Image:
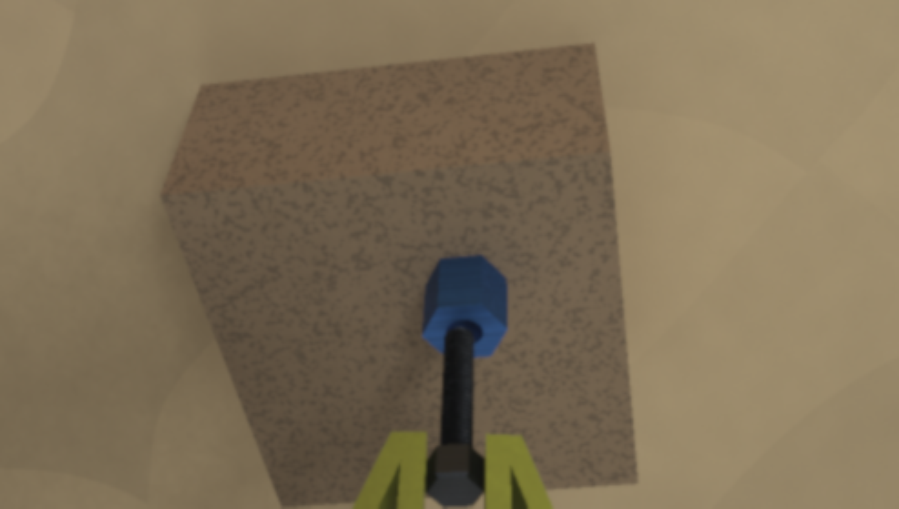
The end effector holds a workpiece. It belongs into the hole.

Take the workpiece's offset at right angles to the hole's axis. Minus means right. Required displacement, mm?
-1 mm
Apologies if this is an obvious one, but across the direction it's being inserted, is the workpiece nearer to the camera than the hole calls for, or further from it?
further
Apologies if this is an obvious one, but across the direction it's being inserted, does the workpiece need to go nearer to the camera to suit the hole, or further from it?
nearer
